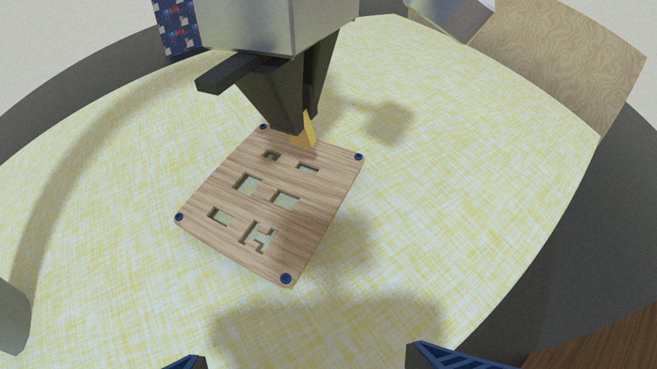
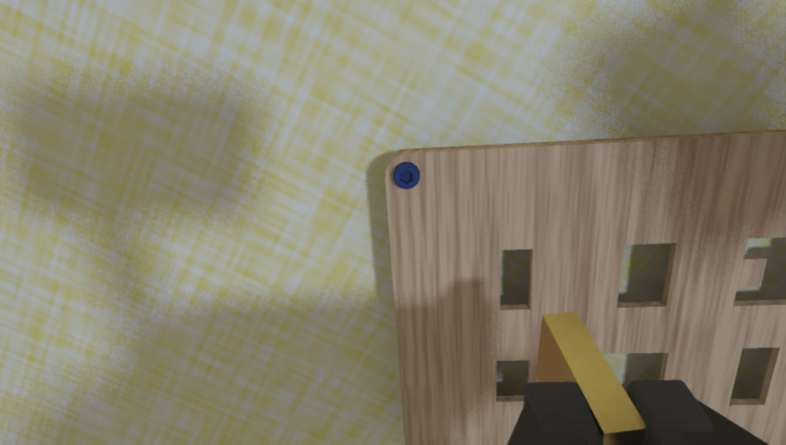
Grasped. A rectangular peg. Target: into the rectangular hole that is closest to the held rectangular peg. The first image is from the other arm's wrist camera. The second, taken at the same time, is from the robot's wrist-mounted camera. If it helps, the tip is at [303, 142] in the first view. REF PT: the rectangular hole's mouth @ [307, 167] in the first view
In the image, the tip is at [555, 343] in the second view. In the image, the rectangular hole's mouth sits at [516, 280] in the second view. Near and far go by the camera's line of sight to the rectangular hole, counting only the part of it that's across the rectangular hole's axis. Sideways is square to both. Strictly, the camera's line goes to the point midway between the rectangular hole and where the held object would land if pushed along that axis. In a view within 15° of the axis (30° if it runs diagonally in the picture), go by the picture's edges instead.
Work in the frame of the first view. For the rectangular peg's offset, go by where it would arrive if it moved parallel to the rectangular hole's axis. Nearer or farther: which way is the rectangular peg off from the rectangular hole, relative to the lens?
Nearer
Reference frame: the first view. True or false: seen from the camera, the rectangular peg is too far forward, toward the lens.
True
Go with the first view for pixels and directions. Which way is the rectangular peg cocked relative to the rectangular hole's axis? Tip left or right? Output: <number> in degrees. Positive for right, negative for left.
11
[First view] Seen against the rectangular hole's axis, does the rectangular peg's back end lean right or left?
left
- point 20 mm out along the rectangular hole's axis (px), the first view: [305, 148]
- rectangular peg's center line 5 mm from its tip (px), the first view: [301, 137]
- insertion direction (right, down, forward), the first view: [0.00, 0.64, 0.77]
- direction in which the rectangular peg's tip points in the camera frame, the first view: [0.19, 0.58, 0.79]
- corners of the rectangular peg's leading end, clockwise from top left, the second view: [542, 314], [575, 310], [566, 369], [535, 373]
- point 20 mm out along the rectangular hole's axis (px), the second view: [530, 322]
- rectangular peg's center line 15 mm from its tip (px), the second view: [583, 398]
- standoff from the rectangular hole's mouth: 29.2 mm
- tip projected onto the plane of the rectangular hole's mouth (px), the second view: [529, 278]
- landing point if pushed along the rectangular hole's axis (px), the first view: [305, 170]
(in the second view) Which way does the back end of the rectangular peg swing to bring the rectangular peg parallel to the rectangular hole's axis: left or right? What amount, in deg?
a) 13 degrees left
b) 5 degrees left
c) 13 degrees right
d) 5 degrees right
b
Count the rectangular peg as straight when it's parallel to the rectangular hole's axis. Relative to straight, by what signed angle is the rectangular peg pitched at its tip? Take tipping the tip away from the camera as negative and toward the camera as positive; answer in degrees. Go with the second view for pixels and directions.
+11°
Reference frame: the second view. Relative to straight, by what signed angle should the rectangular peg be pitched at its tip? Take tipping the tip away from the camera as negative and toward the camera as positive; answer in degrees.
-11°
